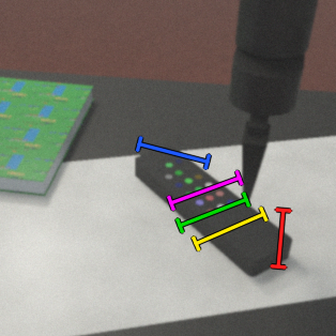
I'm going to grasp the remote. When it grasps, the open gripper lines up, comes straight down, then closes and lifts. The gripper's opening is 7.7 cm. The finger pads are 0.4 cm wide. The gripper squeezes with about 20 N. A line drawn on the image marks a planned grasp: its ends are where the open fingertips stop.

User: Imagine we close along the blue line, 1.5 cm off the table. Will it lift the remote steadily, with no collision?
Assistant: No.
